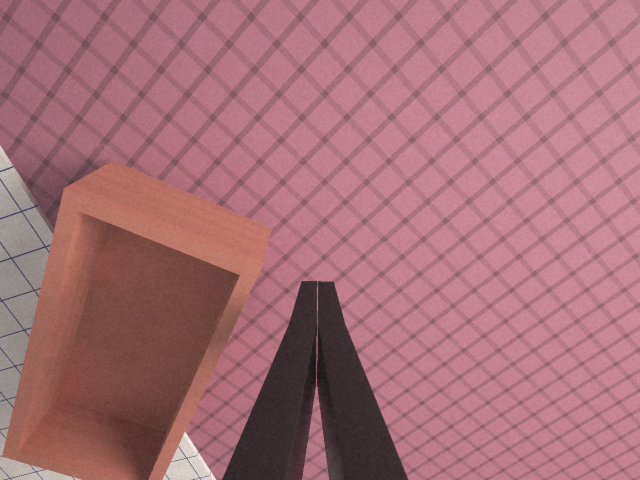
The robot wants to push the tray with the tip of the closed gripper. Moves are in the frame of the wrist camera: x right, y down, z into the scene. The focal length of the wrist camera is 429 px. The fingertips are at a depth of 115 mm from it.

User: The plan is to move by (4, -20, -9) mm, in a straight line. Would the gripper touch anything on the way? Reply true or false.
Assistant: false

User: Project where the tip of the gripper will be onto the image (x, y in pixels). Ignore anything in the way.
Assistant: (333, 233)

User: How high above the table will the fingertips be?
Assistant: 18 mm

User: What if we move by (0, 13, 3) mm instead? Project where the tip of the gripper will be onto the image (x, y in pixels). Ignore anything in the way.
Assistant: (317, 355)

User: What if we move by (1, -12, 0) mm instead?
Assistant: (319, 267)

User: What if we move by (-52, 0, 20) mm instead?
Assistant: (152, 299)

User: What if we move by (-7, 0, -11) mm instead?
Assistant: (288, 317)
